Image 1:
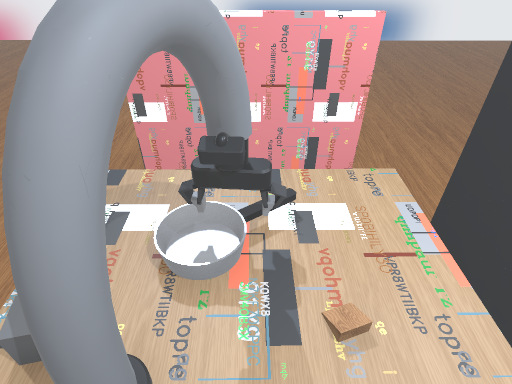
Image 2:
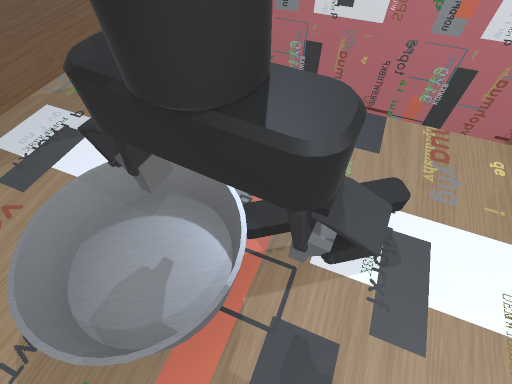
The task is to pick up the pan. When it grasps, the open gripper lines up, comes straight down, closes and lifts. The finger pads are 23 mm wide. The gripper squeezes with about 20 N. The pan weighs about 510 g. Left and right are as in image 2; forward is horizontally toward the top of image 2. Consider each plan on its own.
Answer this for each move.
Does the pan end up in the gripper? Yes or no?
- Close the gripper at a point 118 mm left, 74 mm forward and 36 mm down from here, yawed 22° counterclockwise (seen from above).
No
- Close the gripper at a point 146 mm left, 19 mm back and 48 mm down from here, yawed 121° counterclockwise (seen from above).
No
